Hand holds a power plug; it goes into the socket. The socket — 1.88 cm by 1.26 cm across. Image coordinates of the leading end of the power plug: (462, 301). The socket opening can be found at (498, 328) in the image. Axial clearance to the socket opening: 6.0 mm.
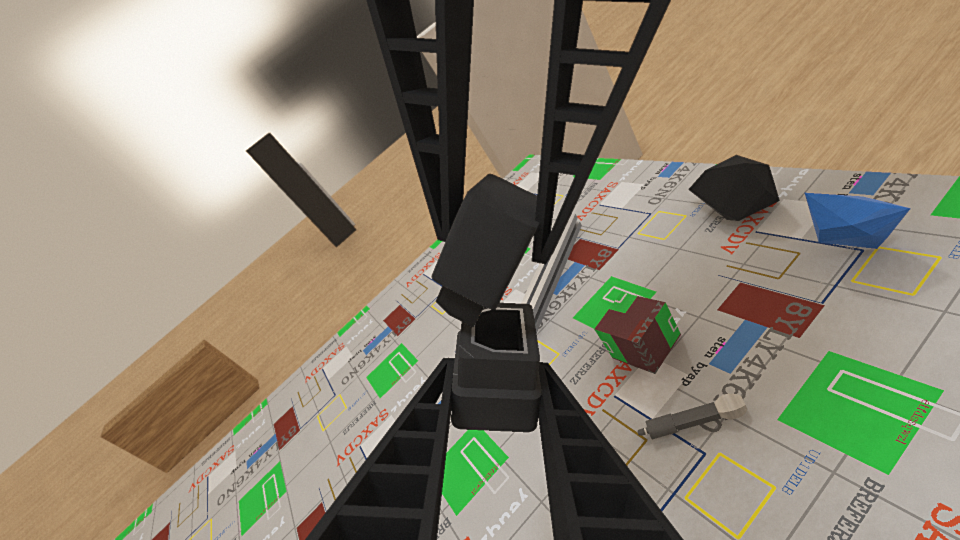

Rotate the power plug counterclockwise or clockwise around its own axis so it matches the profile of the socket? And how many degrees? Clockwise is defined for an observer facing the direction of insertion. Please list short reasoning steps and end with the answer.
Across its tip, its midline runs from (442, 291) to (481, 311)
Matched to the socket, that would run from (441, 294) to (482, 308)
So it's rolled about 14° clockwise
So: counterclockwise, 14°

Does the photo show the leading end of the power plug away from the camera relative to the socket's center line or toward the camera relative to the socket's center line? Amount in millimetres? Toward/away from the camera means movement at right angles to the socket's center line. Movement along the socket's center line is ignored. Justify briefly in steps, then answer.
Tip at (462, 301), socket at (498, 328)
Gap along the axis ≈ 6.0 mm
Pushed straight in, it lands at (461, 320)
Its miss has a component of 6.4 px away from the camera
Scale that way ≈ 2.1 px/mm
Offset = 6.4 / 2.1 = 3.0 mm
So: away, 3.0 mm

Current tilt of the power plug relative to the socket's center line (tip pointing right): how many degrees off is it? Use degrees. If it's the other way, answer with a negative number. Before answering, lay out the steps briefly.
Tip at (462, 301)
30 mm back along its center line: (507, 204)
If it were straight, that would be at (465, 194)
The difference has a component of 43.0 px right
At about 4.19 px/mm, that's 43.0 / 4.19 = 10.3 mm
Its tail end leans asin(10.3 / 30) = 20° that way, so its tip points left
So: -20

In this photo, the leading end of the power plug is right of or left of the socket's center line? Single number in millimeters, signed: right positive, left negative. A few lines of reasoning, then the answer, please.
Tip at (462, 301), socket at (498, 328)
Gap along the axis ≈ 6.0 mm
Pushed straight in, it lands at (461, 320)
Its miss has a component of 37.0 px left
Scale that way ≈ 3.68 px/mm
Offset = 37.0 / 3.68 = 10.1 mm
So: -10.1
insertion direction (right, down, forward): [-0.04, 0.88, 0.47]
